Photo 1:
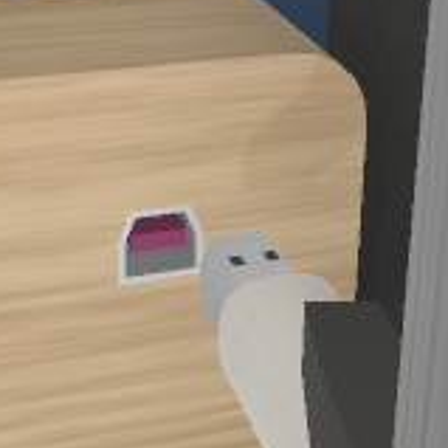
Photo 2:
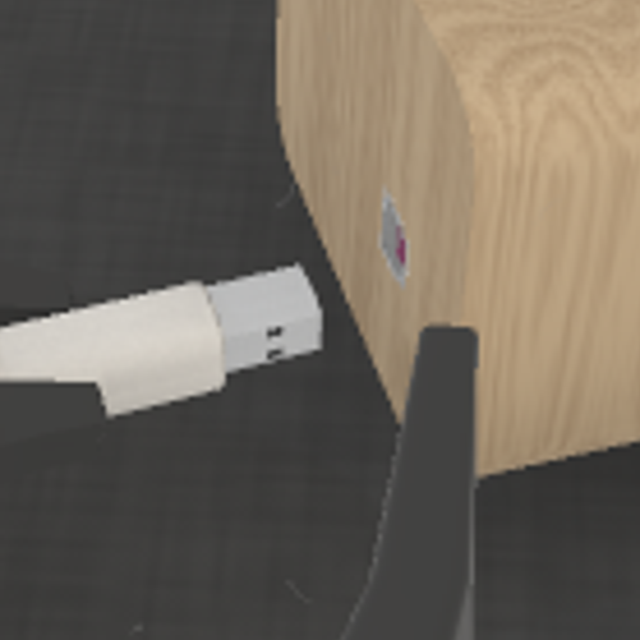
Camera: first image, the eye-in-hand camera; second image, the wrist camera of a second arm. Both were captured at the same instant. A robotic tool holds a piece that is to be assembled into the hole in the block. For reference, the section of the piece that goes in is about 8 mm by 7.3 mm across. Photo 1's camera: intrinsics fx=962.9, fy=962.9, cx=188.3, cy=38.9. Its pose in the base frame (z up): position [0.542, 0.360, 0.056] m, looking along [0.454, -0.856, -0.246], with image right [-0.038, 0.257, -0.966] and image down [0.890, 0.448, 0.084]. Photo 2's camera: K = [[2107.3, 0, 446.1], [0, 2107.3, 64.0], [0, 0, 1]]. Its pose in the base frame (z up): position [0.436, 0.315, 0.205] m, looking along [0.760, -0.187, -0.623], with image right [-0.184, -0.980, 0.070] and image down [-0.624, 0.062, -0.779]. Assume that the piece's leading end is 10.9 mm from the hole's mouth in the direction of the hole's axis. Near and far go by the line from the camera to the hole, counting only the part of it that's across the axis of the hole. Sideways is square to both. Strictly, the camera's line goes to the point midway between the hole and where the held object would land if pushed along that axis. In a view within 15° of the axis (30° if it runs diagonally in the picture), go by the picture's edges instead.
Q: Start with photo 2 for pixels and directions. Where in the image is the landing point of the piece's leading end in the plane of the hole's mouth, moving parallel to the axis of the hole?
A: [399, 292]
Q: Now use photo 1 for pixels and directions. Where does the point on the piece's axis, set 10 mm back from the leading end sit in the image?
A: [268, 314]
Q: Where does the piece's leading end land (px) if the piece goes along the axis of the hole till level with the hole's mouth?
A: [207, 214]
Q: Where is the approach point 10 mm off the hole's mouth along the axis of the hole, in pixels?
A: [182, 292]
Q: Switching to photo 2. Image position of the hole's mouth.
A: [394, 241]
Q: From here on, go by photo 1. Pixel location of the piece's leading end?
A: [236, 264]
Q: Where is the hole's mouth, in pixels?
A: [160, 243]
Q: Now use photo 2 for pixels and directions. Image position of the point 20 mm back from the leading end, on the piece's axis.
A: [144, 350]
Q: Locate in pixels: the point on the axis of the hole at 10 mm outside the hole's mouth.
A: [312, 257]
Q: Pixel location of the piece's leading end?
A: [311, 309]
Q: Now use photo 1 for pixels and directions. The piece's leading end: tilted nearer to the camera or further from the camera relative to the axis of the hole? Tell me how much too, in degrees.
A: 3° further
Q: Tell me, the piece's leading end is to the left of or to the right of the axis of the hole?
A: Right
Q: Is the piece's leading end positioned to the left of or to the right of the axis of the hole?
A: Right
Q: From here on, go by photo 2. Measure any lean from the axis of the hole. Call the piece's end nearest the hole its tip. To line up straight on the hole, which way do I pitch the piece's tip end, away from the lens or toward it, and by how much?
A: Toward the lens, 2°
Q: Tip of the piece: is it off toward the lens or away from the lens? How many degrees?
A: Away from the lens, 2°
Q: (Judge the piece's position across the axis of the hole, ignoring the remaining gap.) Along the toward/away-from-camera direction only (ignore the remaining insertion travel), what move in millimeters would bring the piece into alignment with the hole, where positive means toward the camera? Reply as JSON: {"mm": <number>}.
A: {"mm": 2.0}
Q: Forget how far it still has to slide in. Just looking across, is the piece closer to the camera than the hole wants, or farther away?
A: farther away
